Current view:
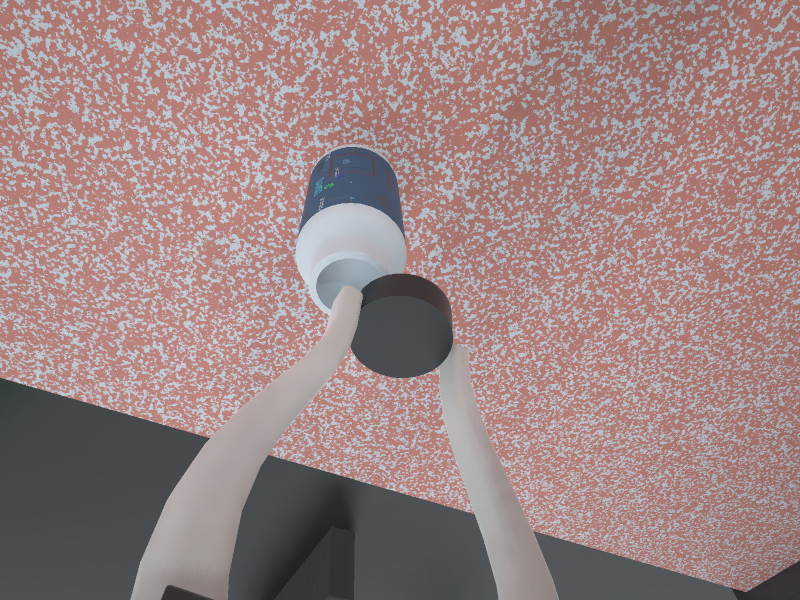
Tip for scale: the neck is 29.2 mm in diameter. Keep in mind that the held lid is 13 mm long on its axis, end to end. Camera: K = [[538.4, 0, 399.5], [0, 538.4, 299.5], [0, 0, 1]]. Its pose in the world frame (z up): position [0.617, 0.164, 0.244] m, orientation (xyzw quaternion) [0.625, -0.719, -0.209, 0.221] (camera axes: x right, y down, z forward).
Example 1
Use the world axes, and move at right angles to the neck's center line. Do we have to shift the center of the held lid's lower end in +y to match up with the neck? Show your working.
Move right ≈ -17.6 mm, along [-0.12, -0.99, 0.00]
Move away from the camera ≈ -6.2 mm, along [-0.99, 0.12, 0.00]
y: -17.6 × -0.99 + -6.2 × 0.12 = 16.7 mm
=> Yes

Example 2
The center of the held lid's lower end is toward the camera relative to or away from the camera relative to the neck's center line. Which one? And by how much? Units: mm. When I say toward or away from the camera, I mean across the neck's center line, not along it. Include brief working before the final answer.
Leading end at [402, 315], neck at [350, 287]
Gap along the axis ≈ 8.6 mm
Pushed straight on, it lands at [400, 300]
Its miss has a component of 14.5 px away from the camera
Scale that way ≈ 2.33 px/mm
Offset = 14.5 / 2.33 = 6.2 mm
=> Away, 6.2 mm

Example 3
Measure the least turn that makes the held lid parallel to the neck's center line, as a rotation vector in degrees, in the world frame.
[6, -2, 0]

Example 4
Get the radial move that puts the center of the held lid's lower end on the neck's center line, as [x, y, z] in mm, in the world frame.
[8.3, 16.7, 0.0]

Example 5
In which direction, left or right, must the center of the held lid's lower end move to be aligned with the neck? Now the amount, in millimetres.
Left, 17.6 mm

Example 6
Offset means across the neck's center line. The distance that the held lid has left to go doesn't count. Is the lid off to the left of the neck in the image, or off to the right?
It's off to the right.

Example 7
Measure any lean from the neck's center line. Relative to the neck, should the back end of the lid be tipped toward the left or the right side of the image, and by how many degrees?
Toward the right side, 6 degrees

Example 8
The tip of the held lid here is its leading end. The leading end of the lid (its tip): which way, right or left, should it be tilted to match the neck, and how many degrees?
Left, 6°

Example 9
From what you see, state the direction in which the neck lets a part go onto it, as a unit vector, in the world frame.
[0.00, 0.00, -1.00]

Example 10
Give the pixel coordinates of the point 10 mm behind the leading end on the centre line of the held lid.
[400, 332]

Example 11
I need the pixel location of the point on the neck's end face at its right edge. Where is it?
[390, 286]

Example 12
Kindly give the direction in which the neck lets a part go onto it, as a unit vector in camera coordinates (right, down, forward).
[-0.06, -0.58, 0.82]

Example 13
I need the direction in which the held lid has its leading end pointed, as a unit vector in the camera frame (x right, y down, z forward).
[0.05, -0.56, 0.82]

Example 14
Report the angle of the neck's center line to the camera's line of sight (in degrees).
34°
